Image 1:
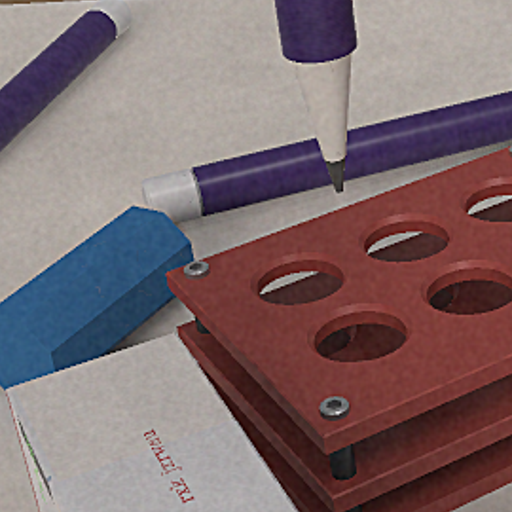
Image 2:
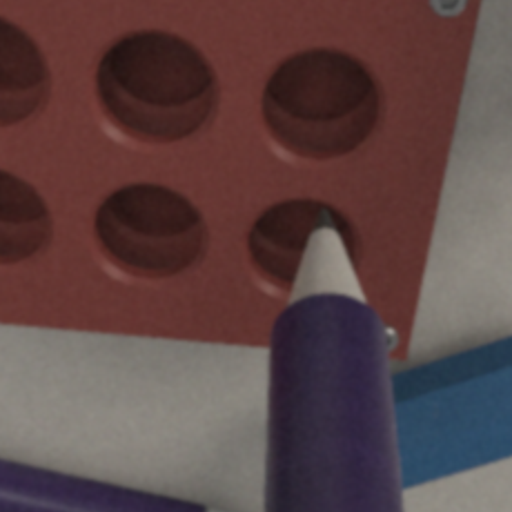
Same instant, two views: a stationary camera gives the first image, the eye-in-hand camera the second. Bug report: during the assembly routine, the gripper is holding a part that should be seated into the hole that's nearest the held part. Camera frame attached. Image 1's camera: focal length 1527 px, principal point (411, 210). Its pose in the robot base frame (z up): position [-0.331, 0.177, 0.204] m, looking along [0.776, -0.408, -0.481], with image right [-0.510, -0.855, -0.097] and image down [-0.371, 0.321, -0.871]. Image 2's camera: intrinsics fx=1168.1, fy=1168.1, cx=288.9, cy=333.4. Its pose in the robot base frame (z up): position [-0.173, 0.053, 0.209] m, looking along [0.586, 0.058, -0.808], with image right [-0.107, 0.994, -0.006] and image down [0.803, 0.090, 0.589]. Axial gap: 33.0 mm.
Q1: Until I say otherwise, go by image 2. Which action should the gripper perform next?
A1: It's lined up and straight, so slide it straight in.
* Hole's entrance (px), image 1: (359, 331)
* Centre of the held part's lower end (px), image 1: (339, 191)
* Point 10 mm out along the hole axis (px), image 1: (354, 290)
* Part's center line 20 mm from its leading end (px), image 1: (326, 99)
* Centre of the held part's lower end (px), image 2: (323, 213)
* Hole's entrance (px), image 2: (320, 110)
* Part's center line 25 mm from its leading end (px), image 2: (327, 314)
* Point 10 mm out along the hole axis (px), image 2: (321, 137)
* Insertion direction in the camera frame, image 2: [0.01, -0.59, 0.81]
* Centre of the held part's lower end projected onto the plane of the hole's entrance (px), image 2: (320, 112)
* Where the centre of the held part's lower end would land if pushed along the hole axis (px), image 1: (358, 331)
